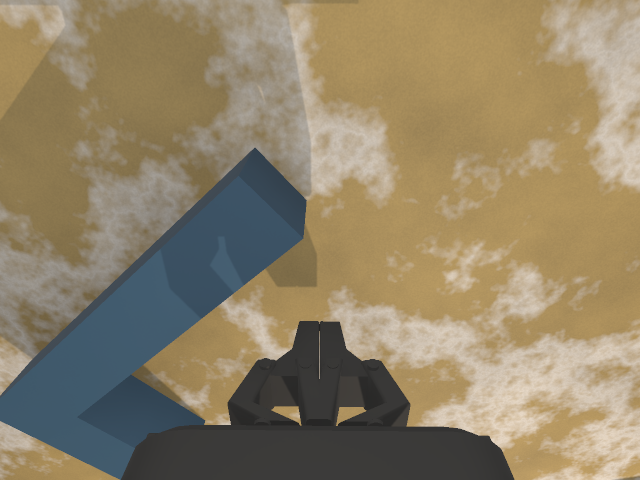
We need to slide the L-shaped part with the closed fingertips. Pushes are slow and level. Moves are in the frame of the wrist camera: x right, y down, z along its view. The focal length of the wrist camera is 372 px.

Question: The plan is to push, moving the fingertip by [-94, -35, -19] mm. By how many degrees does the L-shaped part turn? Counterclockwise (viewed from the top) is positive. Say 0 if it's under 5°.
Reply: 36
